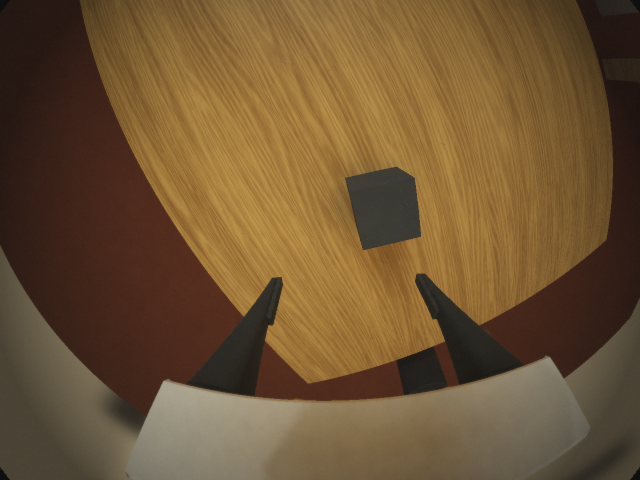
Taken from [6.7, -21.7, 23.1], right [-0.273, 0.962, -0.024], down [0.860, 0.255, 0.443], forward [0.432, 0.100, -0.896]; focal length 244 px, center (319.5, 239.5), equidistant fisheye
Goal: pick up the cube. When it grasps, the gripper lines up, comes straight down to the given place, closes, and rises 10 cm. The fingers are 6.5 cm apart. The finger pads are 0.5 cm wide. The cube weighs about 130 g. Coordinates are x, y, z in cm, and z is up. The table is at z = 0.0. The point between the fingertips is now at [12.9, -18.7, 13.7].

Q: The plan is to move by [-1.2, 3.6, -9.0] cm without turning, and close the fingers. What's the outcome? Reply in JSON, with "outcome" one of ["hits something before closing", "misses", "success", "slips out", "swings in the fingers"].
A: {"outcome": "success"}
